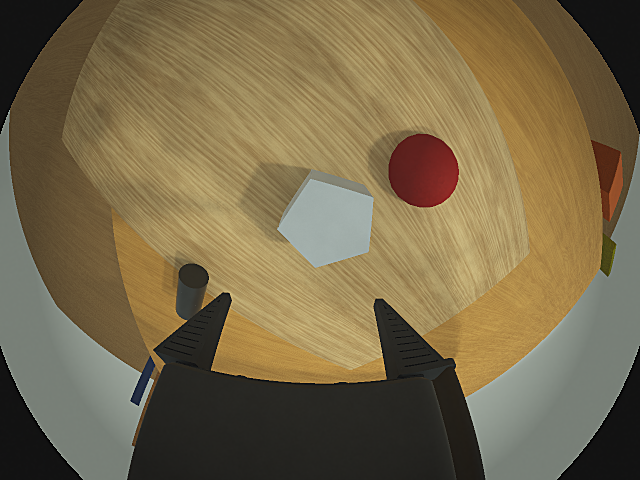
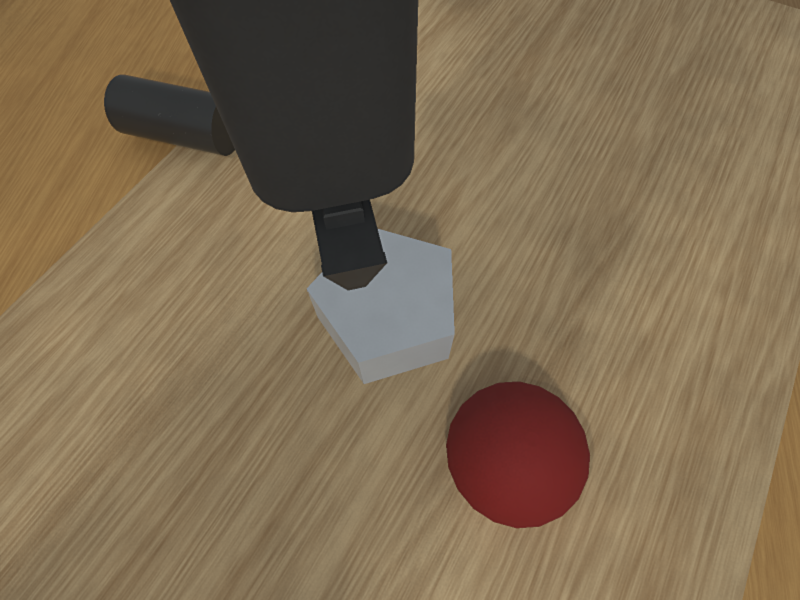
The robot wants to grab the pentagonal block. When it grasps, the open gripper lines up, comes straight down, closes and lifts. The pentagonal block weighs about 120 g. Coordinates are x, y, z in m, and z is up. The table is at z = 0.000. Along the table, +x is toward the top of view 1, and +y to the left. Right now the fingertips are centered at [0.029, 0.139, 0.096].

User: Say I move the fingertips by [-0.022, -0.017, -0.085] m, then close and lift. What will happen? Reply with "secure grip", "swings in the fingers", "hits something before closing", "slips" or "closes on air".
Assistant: slips
